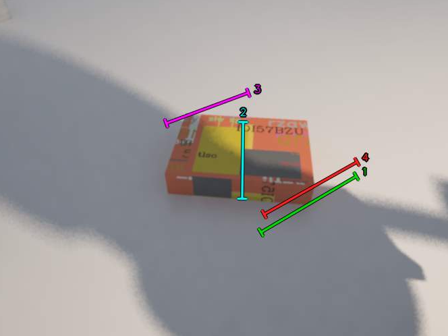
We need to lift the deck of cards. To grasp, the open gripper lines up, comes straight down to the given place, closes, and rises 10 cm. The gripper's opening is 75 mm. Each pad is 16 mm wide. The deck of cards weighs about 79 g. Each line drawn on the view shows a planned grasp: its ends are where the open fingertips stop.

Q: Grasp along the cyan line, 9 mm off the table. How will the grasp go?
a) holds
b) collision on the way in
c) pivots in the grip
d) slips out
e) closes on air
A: a
